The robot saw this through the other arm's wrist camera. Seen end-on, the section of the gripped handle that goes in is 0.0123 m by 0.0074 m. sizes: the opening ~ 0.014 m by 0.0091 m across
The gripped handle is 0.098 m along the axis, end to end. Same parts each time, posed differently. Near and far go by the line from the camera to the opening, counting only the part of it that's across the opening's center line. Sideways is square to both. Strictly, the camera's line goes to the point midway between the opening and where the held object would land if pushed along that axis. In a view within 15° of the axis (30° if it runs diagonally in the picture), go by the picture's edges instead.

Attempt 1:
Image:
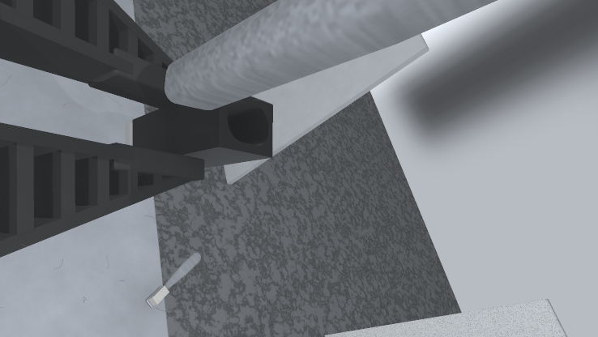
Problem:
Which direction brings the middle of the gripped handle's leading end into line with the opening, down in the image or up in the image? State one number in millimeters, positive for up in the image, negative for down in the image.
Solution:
-9.8
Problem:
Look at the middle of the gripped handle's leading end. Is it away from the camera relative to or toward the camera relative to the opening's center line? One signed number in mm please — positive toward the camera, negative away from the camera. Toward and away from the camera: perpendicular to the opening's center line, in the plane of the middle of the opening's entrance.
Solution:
16.8
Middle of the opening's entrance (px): [249, 123]

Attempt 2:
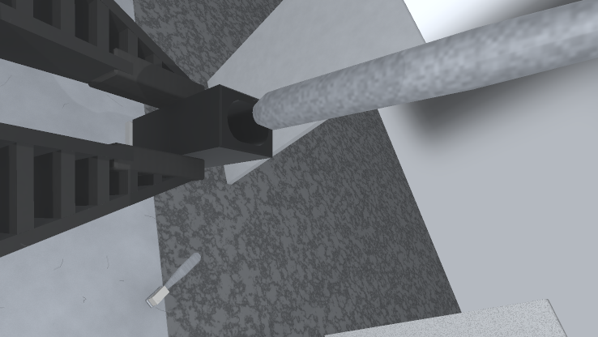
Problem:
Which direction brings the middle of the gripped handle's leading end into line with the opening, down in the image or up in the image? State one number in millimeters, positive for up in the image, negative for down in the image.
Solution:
-1.5
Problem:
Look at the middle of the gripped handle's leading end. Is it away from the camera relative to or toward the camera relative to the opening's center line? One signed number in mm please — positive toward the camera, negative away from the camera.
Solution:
0.5
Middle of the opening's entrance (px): [249, 123]

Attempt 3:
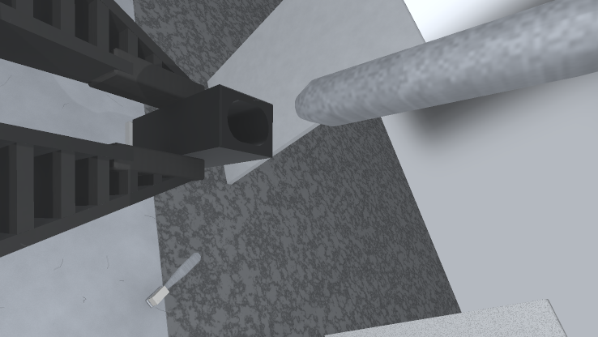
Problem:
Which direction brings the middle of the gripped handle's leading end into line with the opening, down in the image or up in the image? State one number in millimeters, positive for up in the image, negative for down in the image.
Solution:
0.0
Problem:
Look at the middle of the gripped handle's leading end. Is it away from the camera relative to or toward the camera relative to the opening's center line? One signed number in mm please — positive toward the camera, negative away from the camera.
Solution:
0.0
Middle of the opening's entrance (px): [249, 123]

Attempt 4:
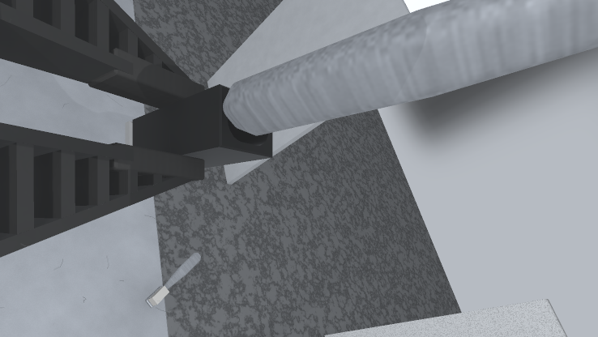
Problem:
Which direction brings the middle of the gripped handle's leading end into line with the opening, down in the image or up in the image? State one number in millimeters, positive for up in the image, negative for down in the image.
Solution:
-2.9
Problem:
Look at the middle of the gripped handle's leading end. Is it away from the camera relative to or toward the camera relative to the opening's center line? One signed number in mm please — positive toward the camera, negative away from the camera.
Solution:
4.3
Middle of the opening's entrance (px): [249, 123]

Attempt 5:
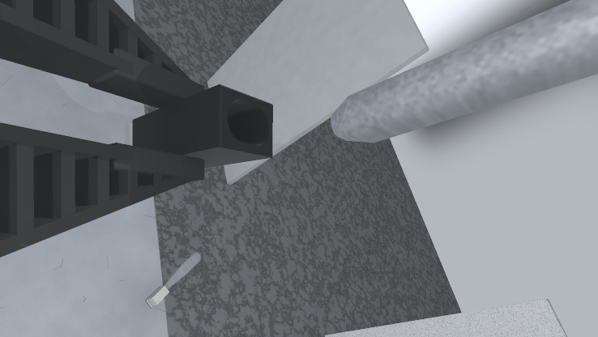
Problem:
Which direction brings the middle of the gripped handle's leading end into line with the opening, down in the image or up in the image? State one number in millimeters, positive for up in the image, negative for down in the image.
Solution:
4.8
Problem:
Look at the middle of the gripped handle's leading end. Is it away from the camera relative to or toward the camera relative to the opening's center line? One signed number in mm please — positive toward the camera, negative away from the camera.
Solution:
-0.1
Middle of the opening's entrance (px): [249, 123]

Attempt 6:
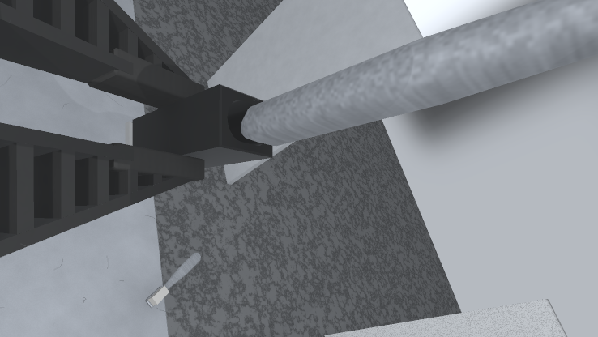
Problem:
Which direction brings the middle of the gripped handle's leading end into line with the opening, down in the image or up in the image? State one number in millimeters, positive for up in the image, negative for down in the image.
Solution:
1.7
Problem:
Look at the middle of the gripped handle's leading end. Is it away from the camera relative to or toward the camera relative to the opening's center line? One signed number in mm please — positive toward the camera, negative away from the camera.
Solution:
0.0
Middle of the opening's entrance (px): [249, 123]

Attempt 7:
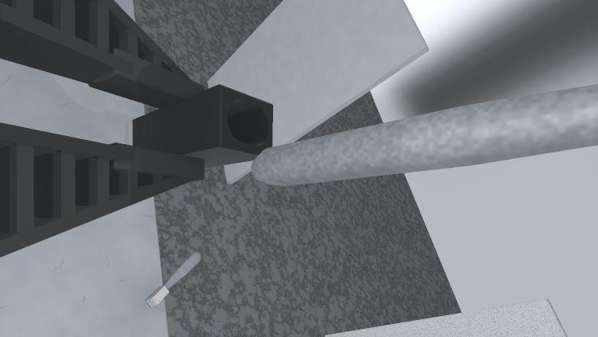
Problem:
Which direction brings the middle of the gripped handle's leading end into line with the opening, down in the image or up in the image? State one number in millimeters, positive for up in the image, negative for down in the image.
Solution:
10.5
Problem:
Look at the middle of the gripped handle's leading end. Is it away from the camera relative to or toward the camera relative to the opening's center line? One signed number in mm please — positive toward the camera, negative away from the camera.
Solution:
3.1
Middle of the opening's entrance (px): [249, 123]

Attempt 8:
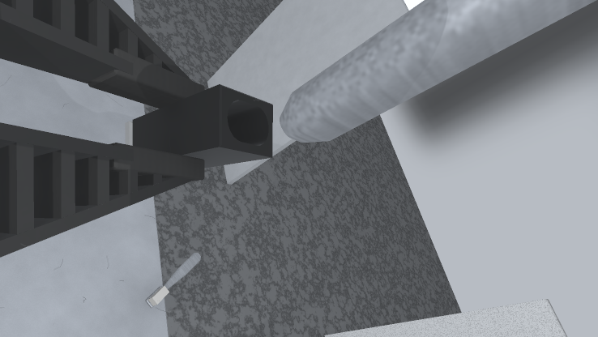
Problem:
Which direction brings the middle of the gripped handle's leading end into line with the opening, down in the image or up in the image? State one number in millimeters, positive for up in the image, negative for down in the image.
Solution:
3.0
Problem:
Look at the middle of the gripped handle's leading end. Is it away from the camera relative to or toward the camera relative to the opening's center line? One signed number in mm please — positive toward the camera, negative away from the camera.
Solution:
9.6
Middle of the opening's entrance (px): [249, 123]
